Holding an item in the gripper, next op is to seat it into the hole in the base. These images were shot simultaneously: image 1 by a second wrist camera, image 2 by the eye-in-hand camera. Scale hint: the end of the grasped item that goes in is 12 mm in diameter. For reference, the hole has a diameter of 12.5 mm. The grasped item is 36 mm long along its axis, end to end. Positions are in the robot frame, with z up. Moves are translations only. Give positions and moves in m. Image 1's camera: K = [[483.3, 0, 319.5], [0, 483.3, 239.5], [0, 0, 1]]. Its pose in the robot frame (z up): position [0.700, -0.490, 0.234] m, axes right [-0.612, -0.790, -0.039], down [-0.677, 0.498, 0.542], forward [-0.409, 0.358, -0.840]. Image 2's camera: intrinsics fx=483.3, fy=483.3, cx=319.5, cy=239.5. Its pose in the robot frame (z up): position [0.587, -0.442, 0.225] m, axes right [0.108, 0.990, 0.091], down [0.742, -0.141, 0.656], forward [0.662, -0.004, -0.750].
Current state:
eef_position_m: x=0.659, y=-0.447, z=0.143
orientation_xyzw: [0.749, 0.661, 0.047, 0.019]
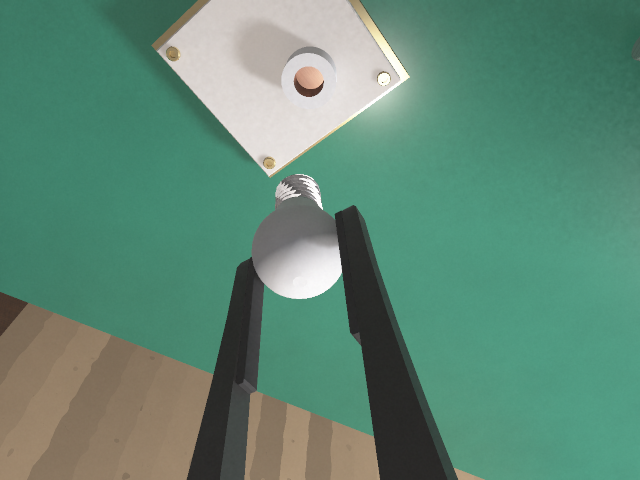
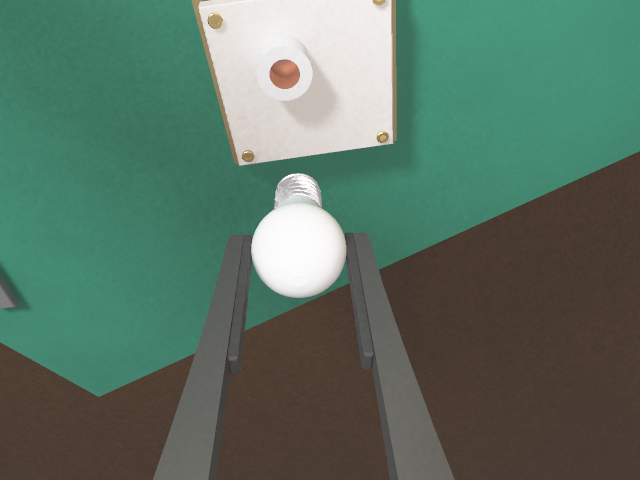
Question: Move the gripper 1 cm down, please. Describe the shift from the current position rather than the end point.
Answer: x=0.000, y=0.000, z=-0.010

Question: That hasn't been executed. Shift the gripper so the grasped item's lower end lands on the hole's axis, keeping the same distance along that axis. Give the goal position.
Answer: x=0.664, y=-0.448, z=0.143
